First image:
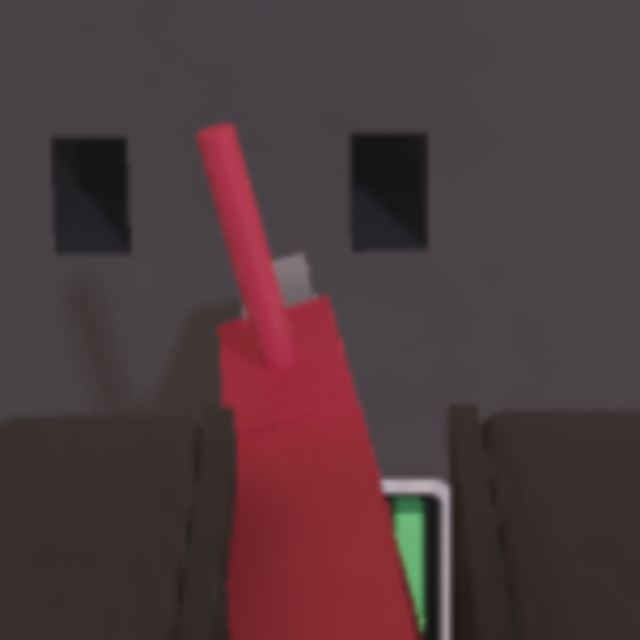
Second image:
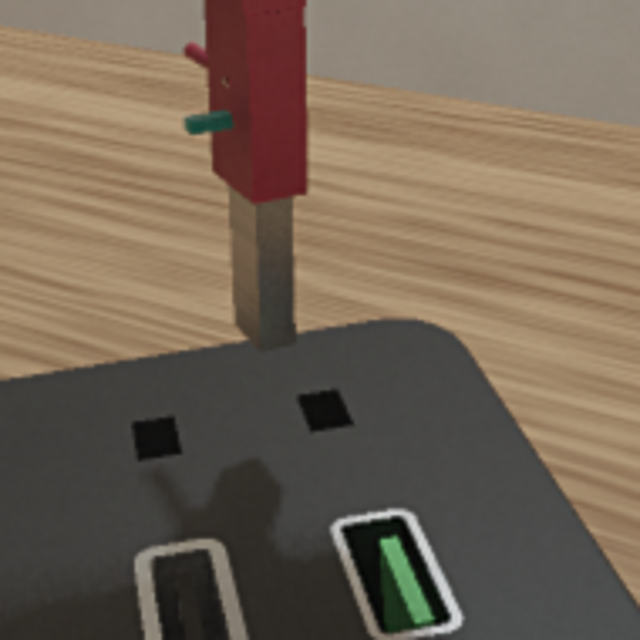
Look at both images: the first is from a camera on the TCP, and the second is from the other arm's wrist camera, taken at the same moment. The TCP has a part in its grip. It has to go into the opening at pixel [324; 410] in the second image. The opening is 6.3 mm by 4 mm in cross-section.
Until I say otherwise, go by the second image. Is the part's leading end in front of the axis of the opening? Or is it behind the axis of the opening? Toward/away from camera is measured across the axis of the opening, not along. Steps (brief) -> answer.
The second image: leading end at (264, 335), opening at (324, 410)
The first image: leading end at (285, 314), opening at (388, 192)
Let g be the gap along the axis, d the offset away from the second image's camera, and s the offset to the right in the second image
s ≈ -4.6 mm
In the second image it looks 6.5 mm out along the axis: 0.84 g + 0.54 d + 0.01 s = 6.5
In the first image it looks 5.4 mm out along the axis: 0.26 g - 0.94 d + 0.23 s = 5.4
Solving: g = 10.4 mm, d = -4.0 mm
Answer: In front
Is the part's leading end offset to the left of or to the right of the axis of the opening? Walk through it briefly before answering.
Leading end at (264, 335), opening at (324, 410)
Gap along the axis ≈ 10.4 mm
Pushed straight in, it lands at (274, 439)
Its miss has a component of 52.1 px to the left
Scale that way ≈ 11.3 px/mm
Offset = 52.1 / 11.3 = 4.6 mm
Answer: Left
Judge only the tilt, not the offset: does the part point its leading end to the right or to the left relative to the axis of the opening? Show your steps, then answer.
Leading end at (264, 335)
20 mm back along its center line: (256, 107)
If it were straight, that would be at (243, 112)
The difference has a component of 13.8 px to the right
At about 12.79 px/mm, that's 13.8 / 12.79 = 1.1 mm
Its back end leans asin(1.1 / 20) = 3° that way, so its leading end points to the left
Answer: Left
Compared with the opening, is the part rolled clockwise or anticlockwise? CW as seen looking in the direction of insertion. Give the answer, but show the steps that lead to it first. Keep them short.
Across its leading end, its midline runs from (247, 339) to (281, 331)
Matched to the opening, that would run from (245, 337) to (283, 333)
So it's rolled about 14° anticlockwise
Answer: Anticlockwise
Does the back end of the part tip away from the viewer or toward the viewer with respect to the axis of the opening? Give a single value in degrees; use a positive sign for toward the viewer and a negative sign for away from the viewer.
-2
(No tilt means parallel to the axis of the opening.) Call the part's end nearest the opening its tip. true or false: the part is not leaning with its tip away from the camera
true
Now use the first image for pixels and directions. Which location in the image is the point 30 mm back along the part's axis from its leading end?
(321, 540)
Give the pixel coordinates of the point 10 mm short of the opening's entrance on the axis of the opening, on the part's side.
(393, 246)
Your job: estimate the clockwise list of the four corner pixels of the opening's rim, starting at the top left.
(349, 133), (427, 132), (428, 250), (350, 251)
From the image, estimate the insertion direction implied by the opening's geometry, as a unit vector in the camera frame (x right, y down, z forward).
[0.03, -0.21, 0.98]
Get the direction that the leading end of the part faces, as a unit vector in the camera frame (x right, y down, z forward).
[-0.03, -0.18, 0.98]
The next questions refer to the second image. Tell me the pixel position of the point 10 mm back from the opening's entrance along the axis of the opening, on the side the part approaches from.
(316, 312)
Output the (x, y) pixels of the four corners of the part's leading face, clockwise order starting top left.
(234, 326), (268, 318), (296, 344), (260, 353)
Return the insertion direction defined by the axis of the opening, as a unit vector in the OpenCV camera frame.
[0.11, 0.90, 0.41]
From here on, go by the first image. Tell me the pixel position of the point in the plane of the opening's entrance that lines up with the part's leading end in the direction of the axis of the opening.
(288, 253)
